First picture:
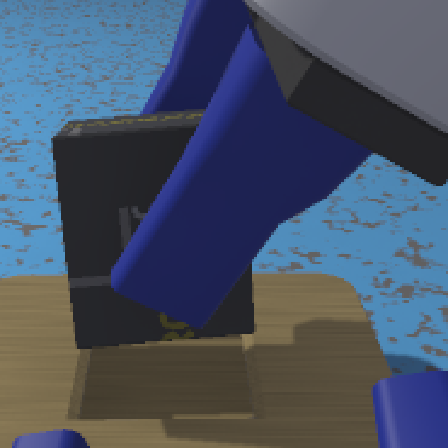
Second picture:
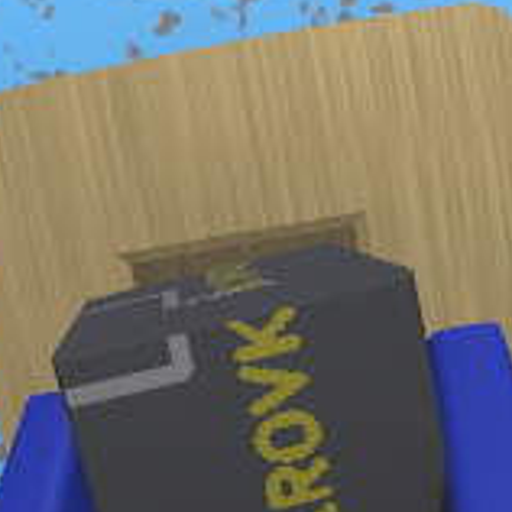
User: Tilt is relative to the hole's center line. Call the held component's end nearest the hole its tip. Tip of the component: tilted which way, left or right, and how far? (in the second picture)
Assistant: 8° to the left
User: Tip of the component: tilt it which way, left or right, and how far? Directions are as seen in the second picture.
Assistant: 8° to the right
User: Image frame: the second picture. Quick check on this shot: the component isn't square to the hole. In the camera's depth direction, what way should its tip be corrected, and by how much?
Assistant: Toward the camera, 7°
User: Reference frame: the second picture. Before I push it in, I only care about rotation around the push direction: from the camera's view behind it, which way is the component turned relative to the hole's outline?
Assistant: Counterclockwise
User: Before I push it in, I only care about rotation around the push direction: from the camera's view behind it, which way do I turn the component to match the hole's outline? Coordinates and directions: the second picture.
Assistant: Clockwise
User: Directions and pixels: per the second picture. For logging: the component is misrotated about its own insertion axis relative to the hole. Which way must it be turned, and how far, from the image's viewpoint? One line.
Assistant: clockwise 3 degrees
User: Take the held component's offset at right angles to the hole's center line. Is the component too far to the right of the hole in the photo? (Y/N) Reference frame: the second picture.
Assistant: N
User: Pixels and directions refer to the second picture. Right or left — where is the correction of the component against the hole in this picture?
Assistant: Right
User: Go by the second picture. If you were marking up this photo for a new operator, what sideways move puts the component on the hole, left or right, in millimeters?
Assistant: Right, 3 mm
